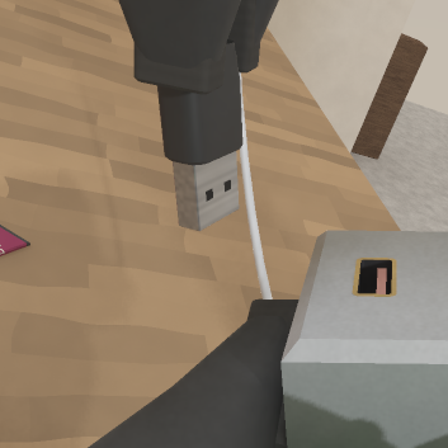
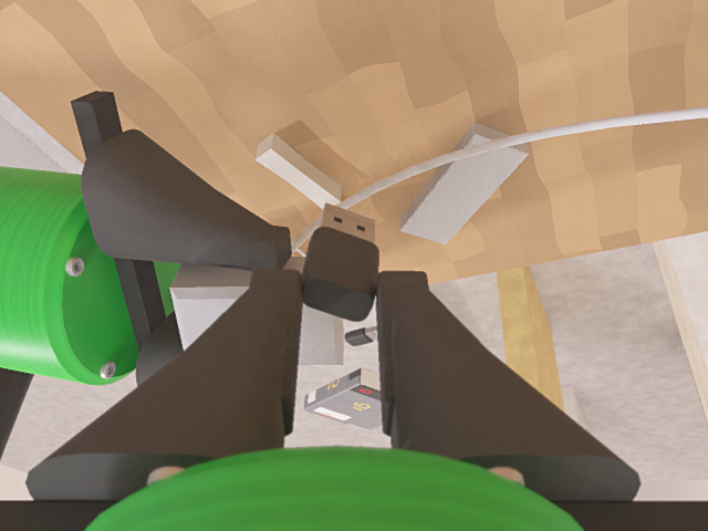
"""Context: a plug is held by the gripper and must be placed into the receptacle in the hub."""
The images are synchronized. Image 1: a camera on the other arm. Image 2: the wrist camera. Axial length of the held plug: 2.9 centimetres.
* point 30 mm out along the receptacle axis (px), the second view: (238, 415)
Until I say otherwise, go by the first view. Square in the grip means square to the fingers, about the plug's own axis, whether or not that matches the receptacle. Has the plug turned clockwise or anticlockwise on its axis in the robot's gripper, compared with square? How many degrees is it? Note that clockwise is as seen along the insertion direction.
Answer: 20° clockwise
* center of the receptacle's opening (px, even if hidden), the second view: (258, 326)
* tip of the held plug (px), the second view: (347, 219)
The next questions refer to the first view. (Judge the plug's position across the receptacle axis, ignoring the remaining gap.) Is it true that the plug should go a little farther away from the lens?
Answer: No
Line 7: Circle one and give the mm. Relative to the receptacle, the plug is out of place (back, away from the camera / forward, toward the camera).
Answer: Back, away from the camera, 28 mm
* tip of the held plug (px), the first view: (210, 217)
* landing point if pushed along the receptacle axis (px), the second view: (347, 218)
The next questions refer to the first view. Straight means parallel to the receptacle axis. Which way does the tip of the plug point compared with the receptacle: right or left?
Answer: Left
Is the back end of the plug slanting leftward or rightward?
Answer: It slants rightward.
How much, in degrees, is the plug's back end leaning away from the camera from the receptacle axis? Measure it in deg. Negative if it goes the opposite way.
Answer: -4
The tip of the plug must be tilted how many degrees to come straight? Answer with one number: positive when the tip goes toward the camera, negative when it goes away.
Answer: +4°
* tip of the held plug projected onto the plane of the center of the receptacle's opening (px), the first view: (210, 220)
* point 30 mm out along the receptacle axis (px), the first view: (375, 61)
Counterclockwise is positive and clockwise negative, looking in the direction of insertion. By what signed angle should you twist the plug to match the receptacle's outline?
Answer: +22°
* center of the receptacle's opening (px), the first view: (375, 276)
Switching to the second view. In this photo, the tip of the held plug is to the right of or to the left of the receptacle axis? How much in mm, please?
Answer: 18 mm right
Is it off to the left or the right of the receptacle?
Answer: right
